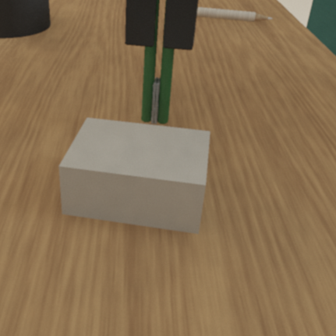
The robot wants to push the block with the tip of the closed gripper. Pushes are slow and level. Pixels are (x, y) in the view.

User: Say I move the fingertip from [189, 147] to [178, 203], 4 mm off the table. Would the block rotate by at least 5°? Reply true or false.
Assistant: true
